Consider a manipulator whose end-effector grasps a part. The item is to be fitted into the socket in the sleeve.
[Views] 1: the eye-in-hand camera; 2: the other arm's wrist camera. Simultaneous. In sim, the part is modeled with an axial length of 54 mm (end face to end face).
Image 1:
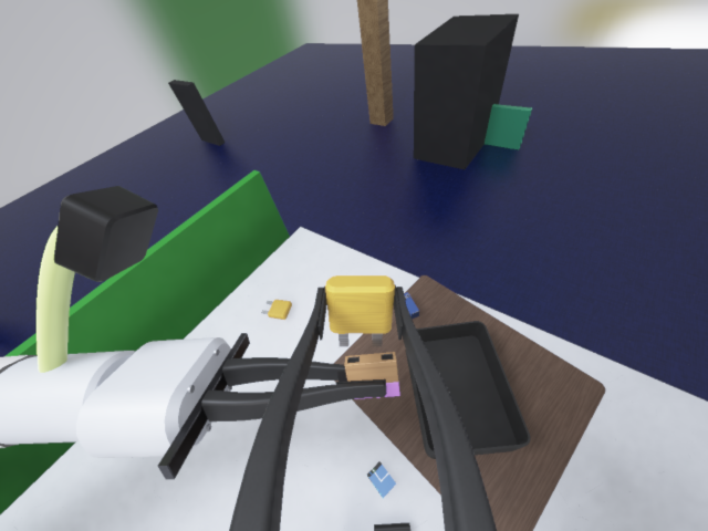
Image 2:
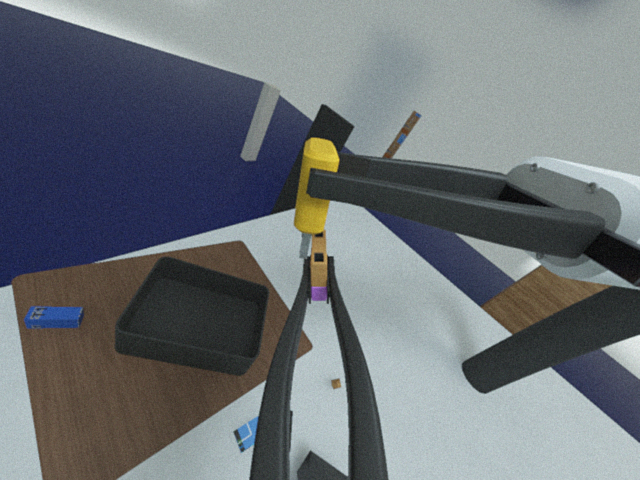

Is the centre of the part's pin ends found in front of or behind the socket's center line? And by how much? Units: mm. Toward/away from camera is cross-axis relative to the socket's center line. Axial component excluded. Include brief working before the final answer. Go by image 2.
Image 2: leading end at [303, 244], socket at [318, 244]
Image 1: leading end at [360, 345], socket at [370, 358]
Let g be the gap along the axis, d the offset away from image 2's camera, and s the offset to the right in image 2
s ≈ -8.6 mm
In image 2 it looks 0.0 mm out along the axis: 0.79 g + 0.62 d + 0.02 s = 0.0
In image 1 it looks -5.1 mm across the axis (right is positive): 1.0 d - 0.04 s = -5.1
Solving: g = 4.5 mm, d = -5.4 mm
Answer: in front, 5.4 mm
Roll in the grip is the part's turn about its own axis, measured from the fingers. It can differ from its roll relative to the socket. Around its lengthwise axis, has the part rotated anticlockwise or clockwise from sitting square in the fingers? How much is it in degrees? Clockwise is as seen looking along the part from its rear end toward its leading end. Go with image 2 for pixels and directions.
0 degrees
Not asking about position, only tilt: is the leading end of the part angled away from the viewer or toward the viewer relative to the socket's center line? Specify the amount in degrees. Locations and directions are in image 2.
toward, 7 degrees
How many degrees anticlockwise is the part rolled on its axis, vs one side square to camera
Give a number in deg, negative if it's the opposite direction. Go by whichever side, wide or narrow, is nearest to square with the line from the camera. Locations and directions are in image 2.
3
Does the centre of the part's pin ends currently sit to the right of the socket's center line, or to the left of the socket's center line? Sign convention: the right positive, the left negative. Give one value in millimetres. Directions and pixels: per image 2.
-8.6
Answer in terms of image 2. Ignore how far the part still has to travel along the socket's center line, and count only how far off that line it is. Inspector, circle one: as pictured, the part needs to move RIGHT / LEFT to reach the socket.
Right
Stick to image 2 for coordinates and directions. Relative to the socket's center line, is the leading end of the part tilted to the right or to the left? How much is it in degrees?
left, 11 degrees
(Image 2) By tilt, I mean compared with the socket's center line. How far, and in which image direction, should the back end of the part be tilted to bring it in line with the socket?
11° to the left
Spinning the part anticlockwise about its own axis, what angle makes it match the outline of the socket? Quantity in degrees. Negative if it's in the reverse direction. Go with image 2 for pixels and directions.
0
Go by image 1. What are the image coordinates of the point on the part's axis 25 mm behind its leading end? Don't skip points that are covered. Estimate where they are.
[360, 318]
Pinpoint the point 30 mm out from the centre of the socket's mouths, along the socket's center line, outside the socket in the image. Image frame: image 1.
[364, 319]
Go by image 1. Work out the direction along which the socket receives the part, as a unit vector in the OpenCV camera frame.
[0.14, 0.90, 0.40]
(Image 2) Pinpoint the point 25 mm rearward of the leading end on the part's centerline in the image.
[311, 203]
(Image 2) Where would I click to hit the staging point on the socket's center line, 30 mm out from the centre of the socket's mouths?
[318, 199]
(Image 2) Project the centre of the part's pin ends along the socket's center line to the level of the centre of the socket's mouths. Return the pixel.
[304, 251]
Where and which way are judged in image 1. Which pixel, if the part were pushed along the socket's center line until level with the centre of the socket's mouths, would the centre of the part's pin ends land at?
[361, 350]
